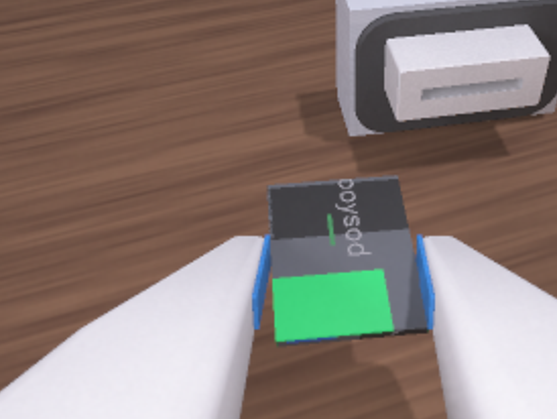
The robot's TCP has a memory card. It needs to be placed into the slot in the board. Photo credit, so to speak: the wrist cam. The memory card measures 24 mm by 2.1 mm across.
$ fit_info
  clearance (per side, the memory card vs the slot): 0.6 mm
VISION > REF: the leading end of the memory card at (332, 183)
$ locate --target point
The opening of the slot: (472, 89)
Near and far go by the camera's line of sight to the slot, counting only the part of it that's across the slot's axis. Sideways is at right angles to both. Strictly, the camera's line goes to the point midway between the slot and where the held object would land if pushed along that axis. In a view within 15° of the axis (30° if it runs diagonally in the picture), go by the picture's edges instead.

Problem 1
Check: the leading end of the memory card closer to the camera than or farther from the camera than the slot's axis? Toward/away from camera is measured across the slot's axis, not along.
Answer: Closer
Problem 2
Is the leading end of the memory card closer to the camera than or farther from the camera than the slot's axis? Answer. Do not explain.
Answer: Closer
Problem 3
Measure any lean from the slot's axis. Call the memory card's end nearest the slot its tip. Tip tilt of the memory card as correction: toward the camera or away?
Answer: As correction, the tip should be tilted 4° away from the camera.
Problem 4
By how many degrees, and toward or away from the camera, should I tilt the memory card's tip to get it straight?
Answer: 4 degrees, away from the camera.
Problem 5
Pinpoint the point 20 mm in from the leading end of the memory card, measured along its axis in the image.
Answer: (344, 273)
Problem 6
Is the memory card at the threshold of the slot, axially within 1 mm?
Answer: No
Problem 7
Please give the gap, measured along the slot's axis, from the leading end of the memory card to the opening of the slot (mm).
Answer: 37.3
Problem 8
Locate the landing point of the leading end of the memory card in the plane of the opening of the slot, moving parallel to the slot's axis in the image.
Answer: (304, 70)
